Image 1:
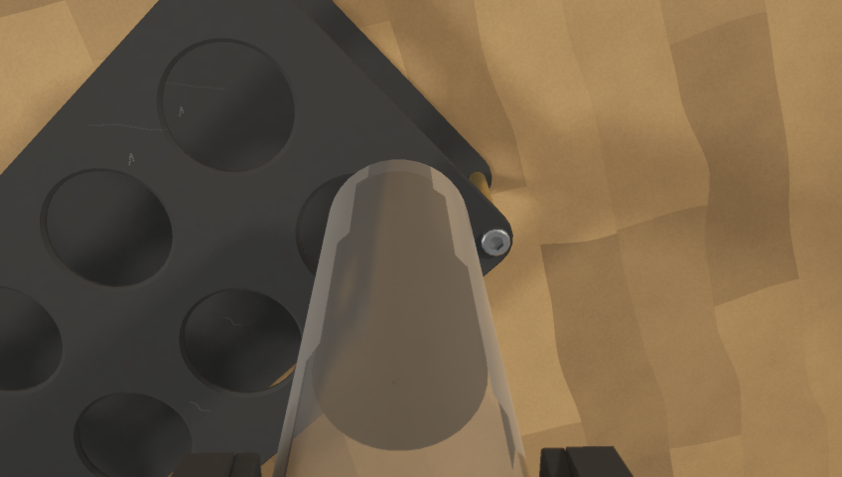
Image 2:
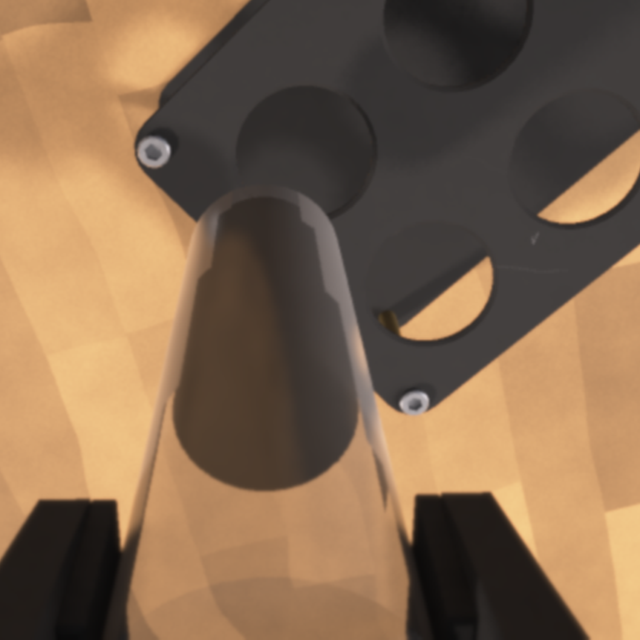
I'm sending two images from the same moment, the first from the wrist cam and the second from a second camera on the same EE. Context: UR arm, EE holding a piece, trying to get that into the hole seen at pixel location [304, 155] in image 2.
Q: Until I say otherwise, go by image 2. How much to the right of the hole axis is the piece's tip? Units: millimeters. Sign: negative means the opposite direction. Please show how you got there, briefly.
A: Tip at (264, 254), hole at (304, 155)
Gap along the axis ≈ 26.3 mm
Pushed straight in, it lands at (263, 212)
Its miss has a component of 45.5 px to the left
Scale that way ≈ 4.56 px/mm
Offset = 45.5 / 4.56 = 10.0 mm
Final answer: -10.0
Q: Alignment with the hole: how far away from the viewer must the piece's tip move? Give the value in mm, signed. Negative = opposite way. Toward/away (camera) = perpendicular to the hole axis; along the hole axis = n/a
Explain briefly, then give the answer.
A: Image 2: tip at (264, 254), hole at (304, 155)
Image 1: tip at (398, 225), hole at (361, 235)
Let g be the gap along the axis, d the offset away from image 2's camera, and s the offset to the right in image 2
s ≈ -10.0 mm
In image 2 it looks 17.2 mm out along the axis: 0.25 g + 0.96 d + 0.1 s = 17.2
In image 1 it looks -2.9 mm out along the axis: 0.38 g - 0.91 d + 0.19 s = -2.9
Solving: g = 26.3 mm, d = 12.1 mm
Final answer: -12.1
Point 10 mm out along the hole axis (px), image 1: (360, 252)
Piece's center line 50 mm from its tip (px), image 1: (399, 347)
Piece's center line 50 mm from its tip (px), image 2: (265, 381)
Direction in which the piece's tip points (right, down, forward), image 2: [-0.03, -0.38, 0.93]
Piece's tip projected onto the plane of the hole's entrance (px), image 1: (398, 185)
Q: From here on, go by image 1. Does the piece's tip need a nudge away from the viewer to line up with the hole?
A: Yes
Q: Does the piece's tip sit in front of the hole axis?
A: Yes
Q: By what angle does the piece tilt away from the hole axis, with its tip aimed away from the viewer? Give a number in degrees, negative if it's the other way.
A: 0
